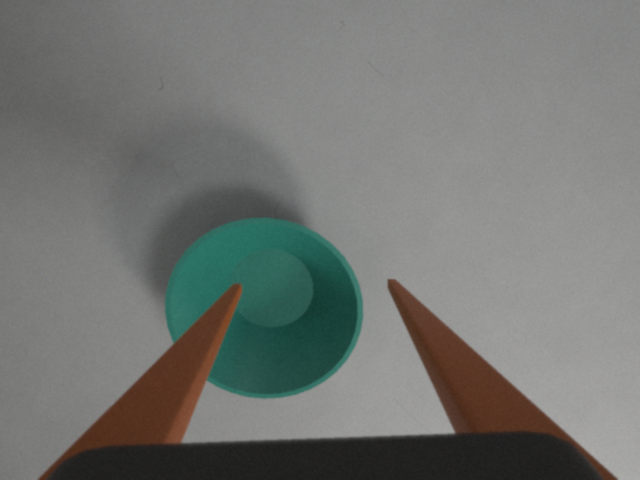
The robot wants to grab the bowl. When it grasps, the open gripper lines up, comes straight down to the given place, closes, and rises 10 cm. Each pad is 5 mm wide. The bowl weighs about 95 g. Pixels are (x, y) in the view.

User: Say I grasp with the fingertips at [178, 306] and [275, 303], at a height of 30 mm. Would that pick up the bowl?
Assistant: No
